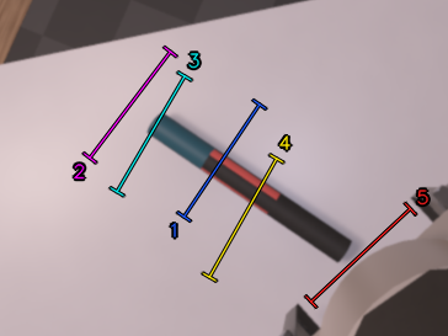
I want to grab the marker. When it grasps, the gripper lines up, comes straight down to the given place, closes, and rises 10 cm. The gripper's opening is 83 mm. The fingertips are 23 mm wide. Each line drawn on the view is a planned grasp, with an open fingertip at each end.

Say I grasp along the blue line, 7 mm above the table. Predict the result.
It's held firmly, and lifts cleanly.
